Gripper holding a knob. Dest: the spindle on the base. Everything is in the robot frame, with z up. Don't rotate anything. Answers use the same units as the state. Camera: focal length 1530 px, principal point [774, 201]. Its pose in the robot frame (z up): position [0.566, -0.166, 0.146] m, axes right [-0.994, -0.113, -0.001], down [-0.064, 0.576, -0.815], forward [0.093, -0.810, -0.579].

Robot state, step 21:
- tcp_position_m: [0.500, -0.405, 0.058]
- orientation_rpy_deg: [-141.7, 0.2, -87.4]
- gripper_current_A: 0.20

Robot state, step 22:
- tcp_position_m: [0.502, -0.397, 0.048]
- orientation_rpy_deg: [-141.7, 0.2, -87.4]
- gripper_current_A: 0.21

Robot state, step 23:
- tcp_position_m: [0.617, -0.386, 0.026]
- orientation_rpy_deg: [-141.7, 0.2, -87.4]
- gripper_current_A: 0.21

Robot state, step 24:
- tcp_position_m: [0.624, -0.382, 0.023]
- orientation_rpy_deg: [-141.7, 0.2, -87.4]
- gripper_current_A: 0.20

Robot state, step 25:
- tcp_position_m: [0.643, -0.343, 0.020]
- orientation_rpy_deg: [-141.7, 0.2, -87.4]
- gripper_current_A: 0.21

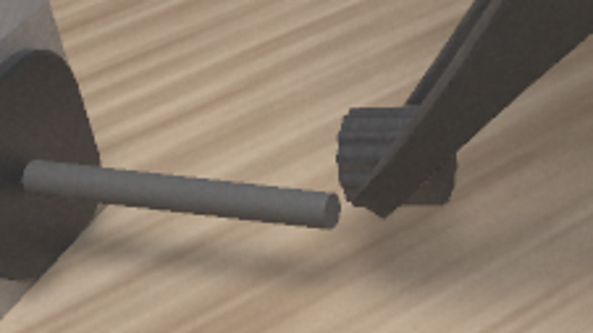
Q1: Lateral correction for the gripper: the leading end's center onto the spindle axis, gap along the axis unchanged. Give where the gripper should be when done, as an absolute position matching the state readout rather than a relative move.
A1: [0.644, -0.336, 0.015]
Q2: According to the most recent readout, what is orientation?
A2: [-141.7, 0.2, -87.4]
